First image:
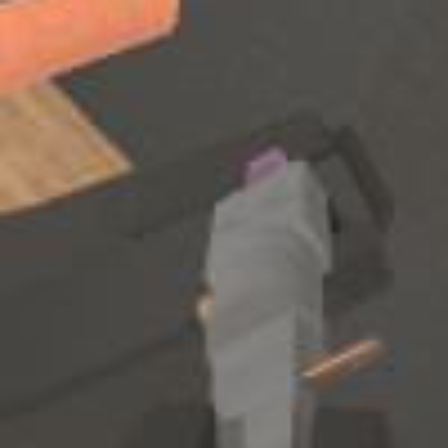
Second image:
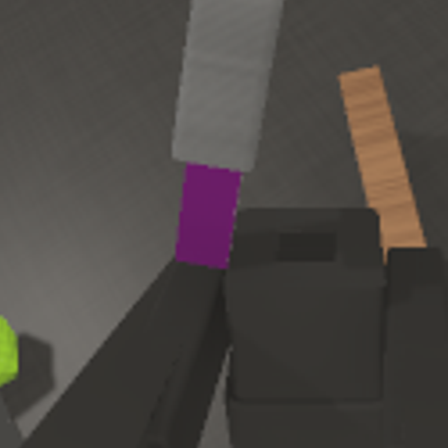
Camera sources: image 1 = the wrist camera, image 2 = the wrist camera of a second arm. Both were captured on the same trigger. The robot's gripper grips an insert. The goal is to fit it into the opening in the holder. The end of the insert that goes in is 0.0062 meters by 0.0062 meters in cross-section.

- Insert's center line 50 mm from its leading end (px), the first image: [267, 297]

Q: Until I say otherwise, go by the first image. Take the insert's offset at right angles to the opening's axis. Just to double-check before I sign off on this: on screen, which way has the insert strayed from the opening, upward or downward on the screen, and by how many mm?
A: Upward, 9.6 mm

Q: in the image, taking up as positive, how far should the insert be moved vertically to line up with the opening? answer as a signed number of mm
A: -9.6 mm
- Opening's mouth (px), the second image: [306, 245]
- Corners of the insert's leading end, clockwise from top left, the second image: [182, 233], [231, 242], [226, 269], [174, 260]
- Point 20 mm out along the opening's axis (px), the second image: [301, 92]

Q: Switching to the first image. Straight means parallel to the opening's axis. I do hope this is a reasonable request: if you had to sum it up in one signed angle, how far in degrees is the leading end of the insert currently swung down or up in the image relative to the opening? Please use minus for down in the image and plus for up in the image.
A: +10°

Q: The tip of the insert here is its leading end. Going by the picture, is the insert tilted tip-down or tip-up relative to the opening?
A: tip-up
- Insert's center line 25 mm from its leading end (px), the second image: [232, 55]
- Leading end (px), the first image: [272, 168]

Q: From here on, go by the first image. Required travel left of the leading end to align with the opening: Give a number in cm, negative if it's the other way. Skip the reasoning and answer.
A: -0.79

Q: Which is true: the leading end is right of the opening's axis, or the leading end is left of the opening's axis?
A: Left
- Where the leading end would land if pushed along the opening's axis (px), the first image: [272, 168]
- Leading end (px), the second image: [203, 251]
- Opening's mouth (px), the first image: [317, 220]

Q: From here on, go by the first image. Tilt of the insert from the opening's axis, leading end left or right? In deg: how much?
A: Left, 6°
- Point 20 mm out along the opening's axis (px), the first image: [307, 249]
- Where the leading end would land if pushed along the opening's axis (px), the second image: [204, 256]

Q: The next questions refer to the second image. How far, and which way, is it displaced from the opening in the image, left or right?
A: 12.4 mm left

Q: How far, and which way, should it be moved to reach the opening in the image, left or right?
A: 12.4 mm right
